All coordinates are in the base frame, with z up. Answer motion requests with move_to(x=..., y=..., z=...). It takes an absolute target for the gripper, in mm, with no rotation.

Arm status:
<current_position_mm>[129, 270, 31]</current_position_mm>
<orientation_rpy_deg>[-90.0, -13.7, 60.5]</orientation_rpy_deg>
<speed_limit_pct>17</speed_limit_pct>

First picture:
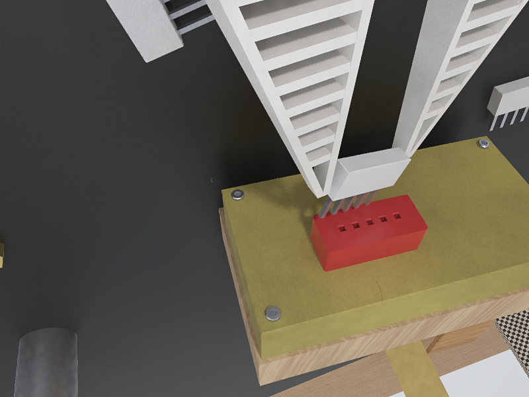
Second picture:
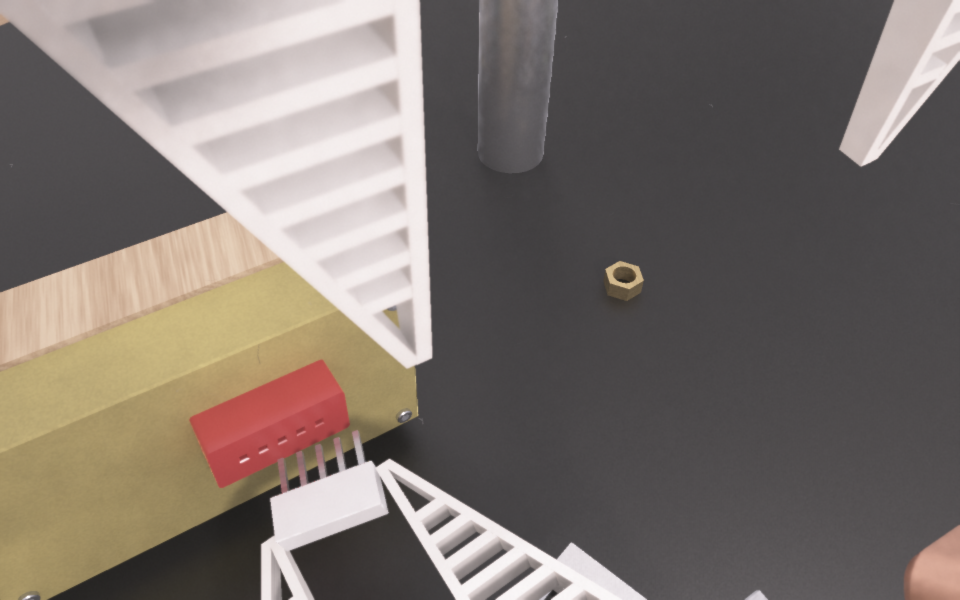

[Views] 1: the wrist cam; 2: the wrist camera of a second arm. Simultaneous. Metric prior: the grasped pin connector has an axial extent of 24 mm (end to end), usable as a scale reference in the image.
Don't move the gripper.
move_to(x=129, y=270, z=31)
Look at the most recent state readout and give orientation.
[-90.0, -13.7, 60.5]
